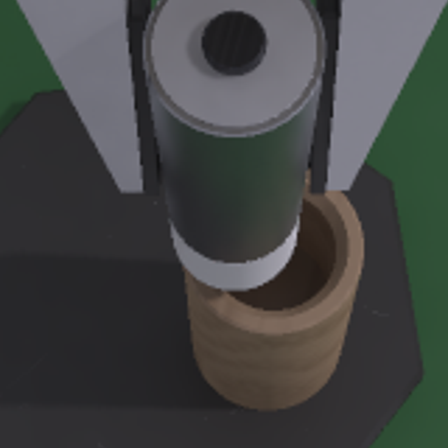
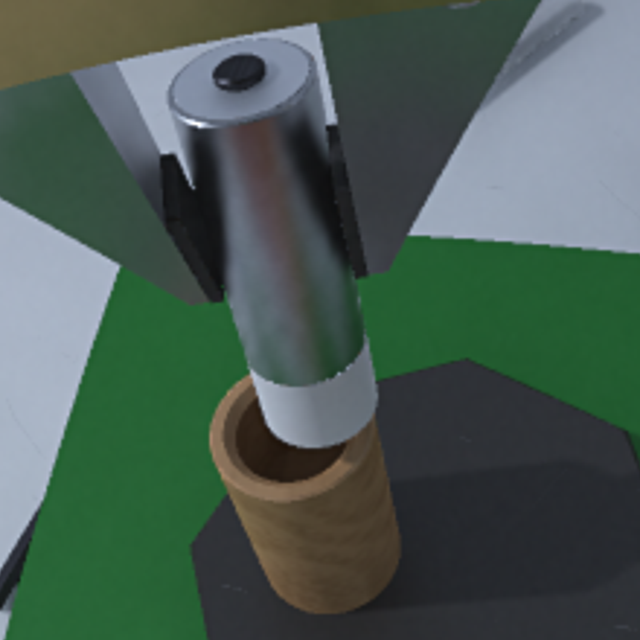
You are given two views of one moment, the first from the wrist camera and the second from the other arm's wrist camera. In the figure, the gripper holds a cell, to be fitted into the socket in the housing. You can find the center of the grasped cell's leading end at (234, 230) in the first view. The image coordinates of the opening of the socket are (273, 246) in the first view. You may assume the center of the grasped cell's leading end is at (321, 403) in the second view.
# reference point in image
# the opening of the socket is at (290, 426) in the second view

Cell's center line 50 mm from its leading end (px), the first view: (234, 46)
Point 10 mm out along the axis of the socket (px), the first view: (275, 212)
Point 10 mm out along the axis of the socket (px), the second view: (276, 382)
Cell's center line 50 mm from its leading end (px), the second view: (240, 77)
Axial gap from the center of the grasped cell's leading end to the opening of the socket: 0.43 cm
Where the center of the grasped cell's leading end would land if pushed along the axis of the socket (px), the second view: (326, 421)
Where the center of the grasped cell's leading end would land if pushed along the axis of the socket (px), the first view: (234, 244)

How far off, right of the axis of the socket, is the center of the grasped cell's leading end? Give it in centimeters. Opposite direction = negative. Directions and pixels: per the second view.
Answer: 0.44

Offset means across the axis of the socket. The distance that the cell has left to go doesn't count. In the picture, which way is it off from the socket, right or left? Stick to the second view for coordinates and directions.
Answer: right

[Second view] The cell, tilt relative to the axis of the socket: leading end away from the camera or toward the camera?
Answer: Toward

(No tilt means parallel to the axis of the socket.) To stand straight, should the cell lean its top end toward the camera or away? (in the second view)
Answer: toward

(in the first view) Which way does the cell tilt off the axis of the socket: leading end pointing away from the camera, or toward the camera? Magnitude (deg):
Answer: Away, 6 degrees

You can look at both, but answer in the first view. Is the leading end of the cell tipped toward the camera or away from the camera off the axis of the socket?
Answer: Away
